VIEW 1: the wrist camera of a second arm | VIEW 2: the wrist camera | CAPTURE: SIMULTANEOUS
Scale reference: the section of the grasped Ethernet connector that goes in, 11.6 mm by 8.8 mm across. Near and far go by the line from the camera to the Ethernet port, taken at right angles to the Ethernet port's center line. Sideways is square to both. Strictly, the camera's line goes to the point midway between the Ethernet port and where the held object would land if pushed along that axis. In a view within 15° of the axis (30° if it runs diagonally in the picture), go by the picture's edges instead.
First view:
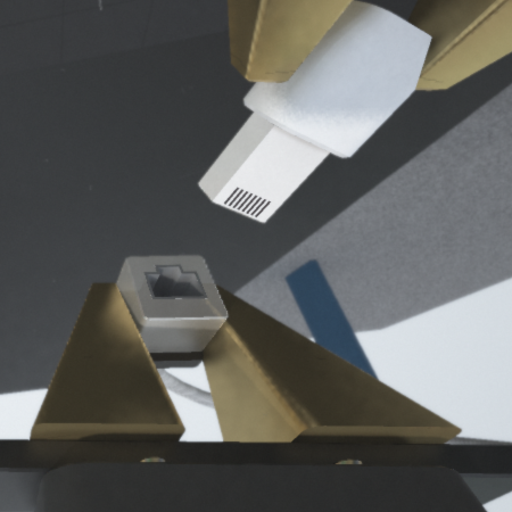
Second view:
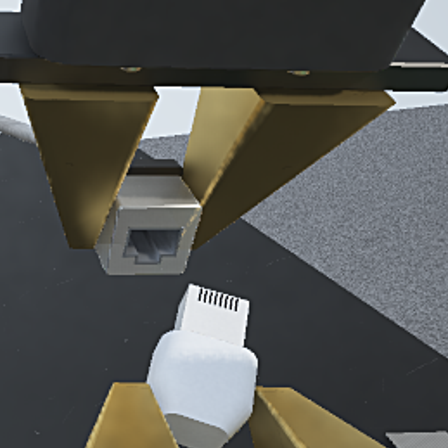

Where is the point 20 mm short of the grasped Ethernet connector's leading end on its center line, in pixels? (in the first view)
(316, 101)
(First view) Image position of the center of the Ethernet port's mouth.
(174, 285)
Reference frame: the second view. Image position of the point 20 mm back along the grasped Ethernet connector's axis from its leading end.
(200, 377)
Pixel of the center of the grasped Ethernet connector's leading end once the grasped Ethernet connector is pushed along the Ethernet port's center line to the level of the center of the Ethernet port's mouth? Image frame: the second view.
(166, 222)
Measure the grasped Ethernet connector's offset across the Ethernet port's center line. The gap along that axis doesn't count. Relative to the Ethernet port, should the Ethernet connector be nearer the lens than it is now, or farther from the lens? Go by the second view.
Farther
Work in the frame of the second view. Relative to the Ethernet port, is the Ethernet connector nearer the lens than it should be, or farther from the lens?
Nearer
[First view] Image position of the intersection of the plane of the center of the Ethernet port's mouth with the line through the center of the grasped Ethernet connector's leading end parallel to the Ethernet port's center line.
(173, 303)
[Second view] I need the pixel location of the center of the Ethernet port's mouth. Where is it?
(152, 242)
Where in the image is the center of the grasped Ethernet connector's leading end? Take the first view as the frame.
(230, 203)
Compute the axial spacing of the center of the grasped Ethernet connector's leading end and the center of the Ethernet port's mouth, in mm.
32
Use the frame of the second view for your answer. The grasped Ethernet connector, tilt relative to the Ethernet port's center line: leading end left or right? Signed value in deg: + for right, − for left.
26
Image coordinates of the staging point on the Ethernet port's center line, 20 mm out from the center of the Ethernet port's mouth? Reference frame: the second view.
(178, 289)
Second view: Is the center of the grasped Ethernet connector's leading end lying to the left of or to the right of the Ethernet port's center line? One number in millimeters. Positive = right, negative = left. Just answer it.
5
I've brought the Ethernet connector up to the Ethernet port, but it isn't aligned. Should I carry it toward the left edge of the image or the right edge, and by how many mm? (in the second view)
The left edge, 5 mm
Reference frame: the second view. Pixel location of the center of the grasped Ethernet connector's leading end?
(213, 302)
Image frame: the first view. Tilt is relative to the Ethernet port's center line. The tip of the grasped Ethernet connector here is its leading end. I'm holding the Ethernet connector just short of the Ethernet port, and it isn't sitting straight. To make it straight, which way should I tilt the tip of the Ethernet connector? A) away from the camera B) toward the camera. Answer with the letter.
A
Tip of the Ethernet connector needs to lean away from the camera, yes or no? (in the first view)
Yes
